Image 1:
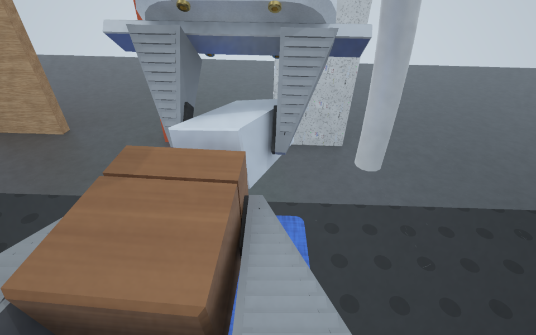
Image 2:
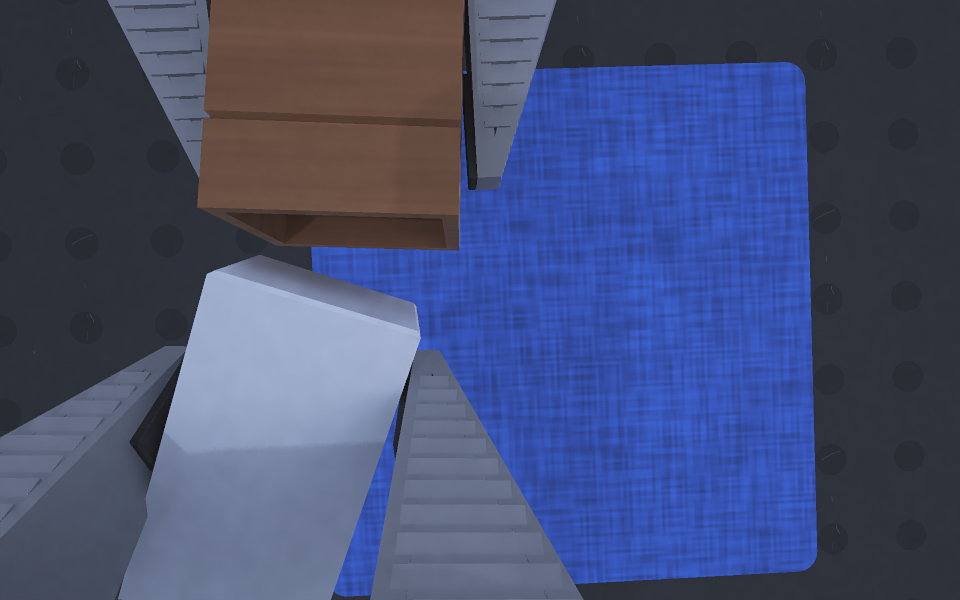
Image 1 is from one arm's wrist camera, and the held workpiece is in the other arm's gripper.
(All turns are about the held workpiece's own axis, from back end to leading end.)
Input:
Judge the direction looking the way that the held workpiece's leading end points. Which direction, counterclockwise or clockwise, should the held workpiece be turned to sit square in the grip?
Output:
Counterclockwise

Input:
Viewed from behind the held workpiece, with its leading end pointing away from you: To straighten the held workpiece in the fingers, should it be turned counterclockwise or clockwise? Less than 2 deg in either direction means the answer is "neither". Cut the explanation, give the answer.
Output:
Counterclockwise
